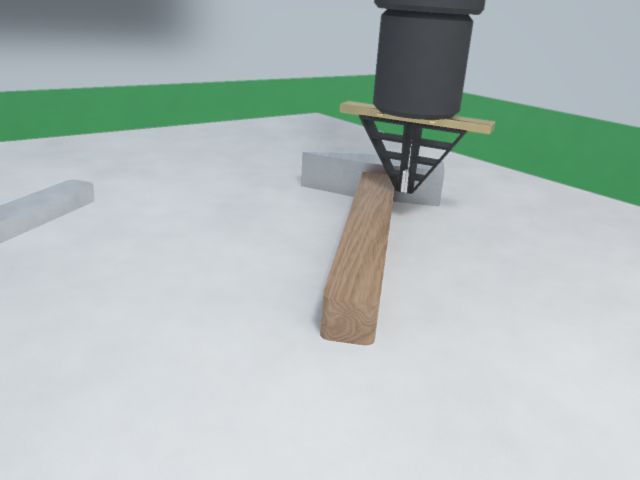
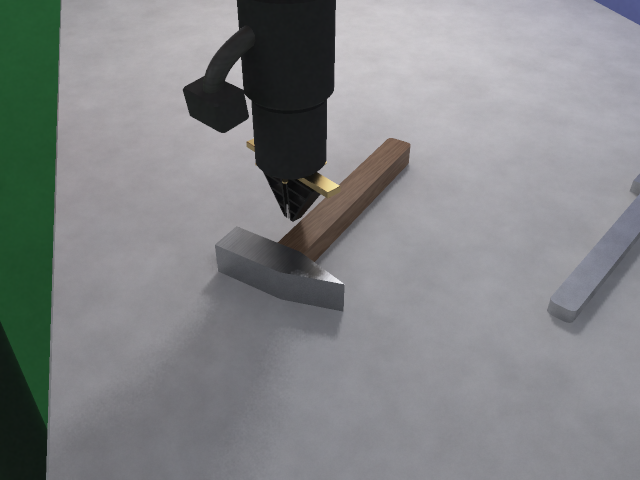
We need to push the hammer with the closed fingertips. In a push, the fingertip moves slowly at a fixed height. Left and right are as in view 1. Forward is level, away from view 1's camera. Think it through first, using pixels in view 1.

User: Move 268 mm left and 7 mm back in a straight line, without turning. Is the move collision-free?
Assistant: Path of the gripper's tip: (405, 190) to (13, 170)
Height above the table: 23 mm to 23 mm
Nothing is in the way.
Answer: Yes.
